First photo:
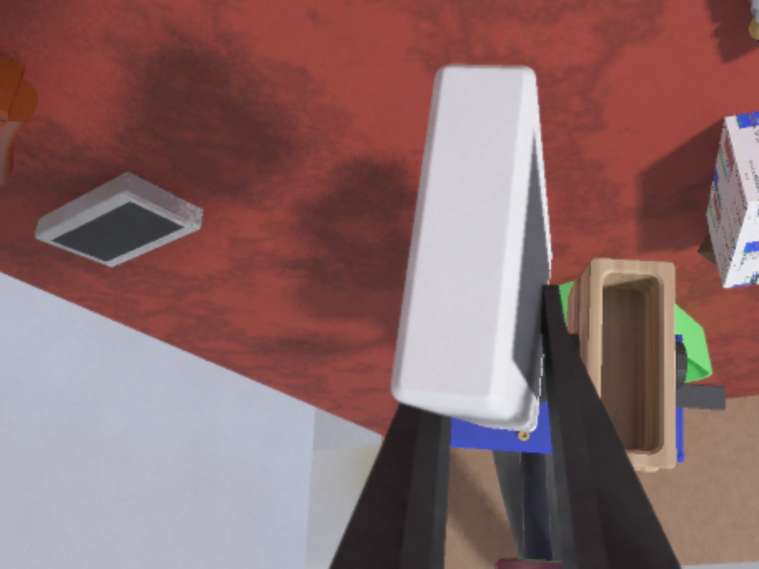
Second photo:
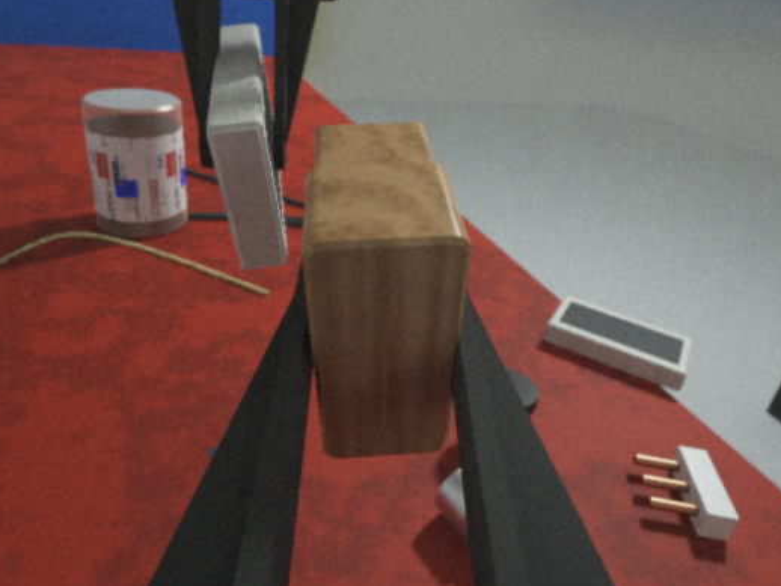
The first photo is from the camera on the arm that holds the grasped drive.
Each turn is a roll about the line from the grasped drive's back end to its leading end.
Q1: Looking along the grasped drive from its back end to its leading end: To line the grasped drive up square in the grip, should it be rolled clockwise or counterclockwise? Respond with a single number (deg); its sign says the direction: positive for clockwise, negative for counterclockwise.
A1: -7
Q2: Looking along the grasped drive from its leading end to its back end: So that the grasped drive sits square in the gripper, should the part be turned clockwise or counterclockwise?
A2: clockwise
